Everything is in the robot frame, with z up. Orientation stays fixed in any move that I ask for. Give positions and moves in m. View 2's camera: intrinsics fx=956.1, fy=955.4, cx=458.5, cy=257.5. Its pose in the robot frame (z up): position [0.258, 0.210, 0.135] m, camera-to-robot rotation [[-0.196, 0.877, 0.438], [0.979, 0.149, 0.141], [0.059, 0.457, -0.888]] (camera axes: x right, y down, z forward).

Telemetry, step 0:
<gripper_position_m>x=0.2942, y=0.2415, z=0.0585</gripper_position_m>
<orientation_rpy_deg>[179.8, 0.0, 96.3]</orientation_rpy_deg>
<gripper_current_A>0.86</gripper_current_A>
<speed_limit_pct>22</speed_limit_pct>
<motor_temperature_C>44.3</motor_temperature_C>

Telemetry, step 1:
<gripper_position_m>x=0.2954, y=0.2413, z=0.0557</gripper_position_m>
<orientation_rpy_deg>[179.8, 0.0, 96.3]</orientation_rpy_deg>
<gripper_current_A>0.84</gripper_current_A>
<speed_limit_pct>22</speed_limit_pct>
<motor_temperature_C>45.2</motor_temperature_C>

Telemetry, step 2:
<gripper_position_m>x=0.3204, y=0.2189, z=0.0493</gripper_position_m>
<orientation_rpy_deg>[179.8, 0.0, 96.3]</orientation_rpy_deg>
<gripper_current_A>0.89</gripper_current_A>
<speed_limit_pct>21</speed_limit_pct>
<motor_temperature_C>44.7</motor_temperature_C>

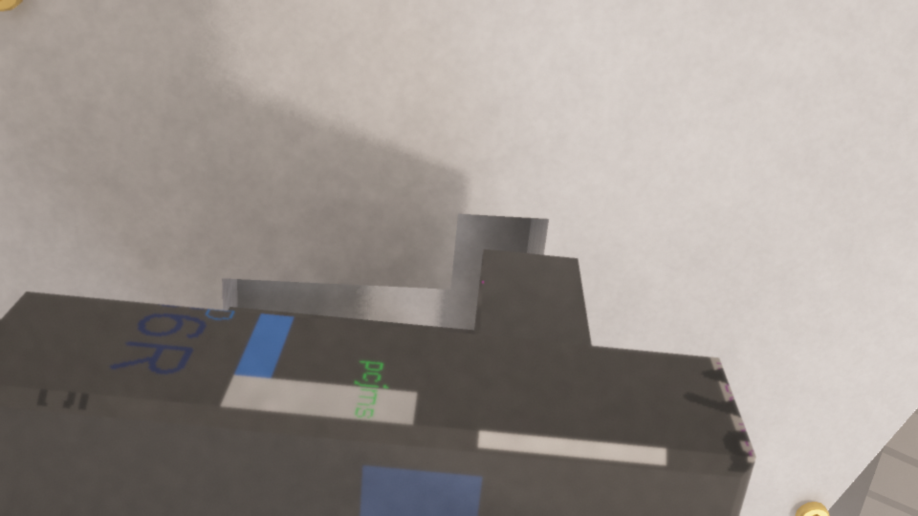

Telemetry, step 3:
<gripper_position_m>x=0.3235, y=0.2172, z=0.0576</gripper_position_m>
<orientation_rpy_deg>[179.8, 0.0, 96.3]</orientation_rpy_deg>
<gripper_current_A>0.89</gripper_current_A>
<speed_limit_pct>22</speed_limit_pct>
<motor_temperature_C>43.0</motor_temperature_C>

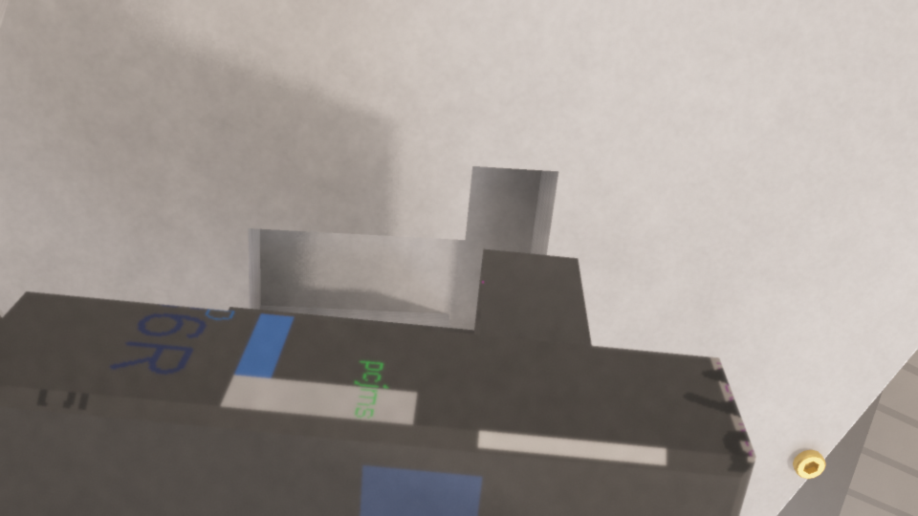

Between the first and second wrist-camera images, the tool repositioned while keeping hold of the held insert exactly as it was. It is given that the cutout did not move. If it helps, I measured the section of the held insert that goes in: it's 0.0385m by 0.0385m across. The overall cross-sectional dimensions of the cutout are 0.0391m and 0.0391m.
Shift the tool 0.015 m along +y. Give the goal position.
x=0.3235, y=0.2322, z=0.0576
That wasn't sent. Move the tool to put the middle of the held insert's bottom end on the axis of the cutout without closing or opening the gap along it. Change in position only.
x=-0.0017, y=0.0000, z=0.0000
